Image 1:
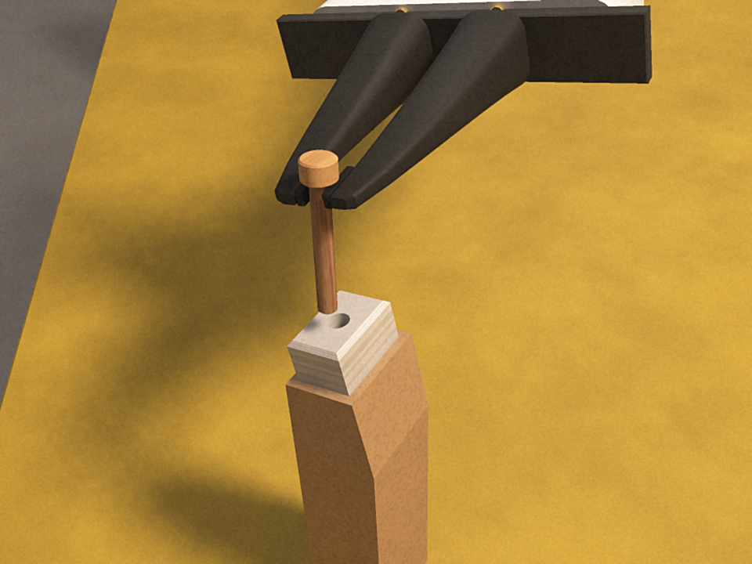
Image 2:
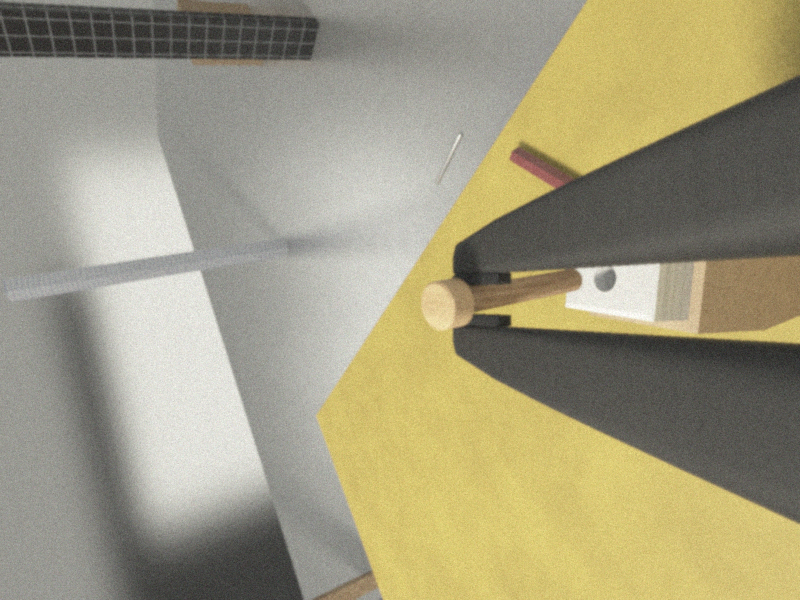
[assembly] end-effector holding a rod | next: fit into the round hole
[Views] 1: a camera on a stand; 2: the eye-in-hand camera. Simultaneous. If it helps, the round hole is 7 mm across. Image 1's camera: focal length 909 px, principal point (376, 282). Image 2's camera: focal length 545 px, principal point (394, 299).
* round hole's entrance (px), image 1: (338, 320)
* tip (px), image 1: (327, 309)
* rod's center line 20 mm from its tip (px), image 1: (323, 249)
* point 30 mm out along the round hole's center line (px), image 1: (313, 236)
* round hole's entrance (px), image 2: (604, 278)
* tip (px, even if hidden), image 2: (573, 279)
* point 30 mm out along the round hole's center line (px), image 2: (517, 276)
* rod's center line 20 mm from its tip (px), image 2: (523, 289)
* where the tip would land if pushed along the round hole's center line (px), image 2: (593, 280)
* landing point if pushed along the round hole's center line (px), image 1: (333, 328)
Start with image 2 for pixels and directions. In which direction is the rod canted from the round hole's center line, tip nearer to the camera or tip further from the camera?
further
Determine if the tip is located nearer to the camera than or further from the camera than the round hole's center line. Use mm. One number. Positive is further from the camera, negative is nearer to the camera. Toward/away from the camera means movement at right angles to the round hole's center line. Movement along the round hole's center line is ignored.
3.6
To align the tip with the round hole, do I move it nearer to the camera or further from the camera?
nearer
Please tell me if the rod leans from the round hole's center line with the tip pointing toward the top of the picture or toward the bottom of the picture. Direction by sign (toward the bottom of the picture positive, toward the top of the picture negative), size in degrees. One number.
-7
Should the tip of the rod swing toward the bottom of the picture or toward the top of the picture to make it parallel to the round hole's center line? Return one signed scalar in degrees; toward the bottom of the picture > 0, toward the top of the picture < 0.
7
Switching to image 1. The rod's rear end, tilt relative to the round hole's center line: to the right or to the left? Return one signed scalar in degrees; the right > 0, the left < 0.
10
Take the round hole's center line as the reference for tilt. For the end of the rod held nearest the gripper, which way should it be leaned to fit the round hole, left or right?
left
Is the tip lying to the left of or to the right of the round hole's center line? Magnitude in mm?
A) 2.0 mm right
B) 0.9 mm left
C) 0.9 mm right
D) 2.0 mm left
D
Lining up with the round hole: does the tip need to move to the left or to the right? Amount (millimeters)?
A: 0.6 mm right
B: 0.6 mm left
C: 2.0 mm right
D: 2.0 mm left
C
